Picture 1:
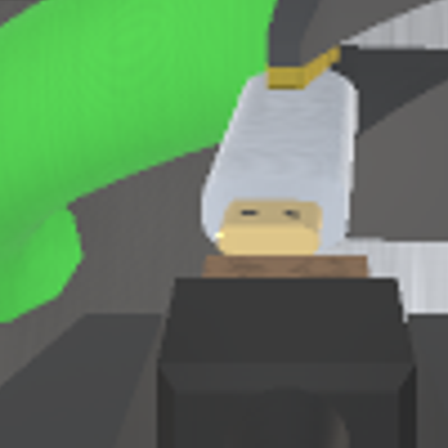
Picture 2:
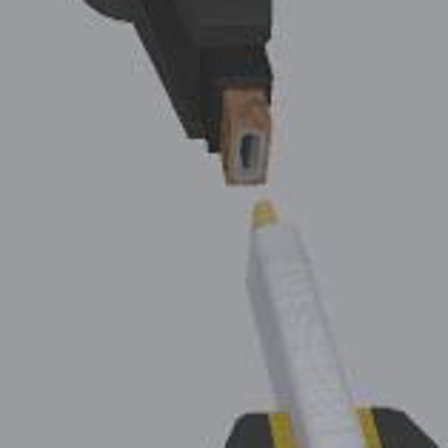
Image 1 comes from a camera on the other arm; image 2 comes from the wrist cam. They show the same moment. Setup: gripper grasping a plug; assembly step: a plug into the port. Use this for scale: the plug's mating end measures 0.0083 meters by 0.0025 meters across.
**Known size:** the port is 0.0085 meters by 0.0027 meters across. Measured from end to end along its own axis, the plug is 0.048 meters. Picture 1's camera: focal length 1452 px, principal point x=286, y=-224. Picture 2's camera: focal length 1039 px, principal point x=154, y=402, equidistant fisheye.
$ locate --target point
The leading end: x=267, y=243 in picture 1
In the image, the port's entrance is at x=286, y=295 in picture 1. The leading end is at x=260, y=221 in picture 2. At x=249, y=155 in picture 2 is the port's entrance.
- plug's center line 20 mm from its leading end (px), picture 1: x=285, y=166
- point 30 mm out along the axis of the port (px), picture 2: x=284, y=318
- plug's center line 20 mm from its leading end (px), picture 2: x=292, y=329
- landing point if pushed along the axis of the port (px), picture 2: x=248, y=163
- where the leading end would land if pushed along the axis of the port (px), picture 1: x=265, y=295
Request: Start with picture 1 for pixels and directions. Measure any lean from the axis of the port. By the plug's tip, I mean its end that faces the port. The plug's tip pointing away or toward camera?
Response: away
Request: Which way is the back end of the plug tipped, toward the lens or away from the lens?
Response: Toward the lens
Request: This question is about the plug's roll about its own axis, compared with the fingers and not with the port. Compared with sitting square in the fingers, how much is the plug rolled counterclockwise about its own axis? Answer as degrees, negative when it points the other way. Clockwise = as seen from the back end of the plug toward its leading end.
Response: 0
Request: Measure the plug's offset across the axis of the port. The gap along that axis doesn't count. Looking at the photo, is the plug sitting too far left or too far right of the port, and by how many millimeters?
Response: Too far left, 1.5 mm
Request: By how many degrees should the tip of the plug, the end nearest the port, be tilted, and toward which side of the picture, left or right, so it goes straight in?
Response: 4° to the right
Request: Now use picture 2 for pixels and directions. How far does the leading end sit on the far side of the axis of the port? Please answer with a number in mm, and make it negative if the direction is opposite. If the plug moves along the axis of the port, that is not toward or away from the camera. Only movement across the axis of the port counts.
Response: +1.5
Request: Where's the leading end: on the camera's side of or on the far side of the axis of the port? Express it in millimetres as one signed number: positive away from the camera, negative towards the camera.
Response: +1.5
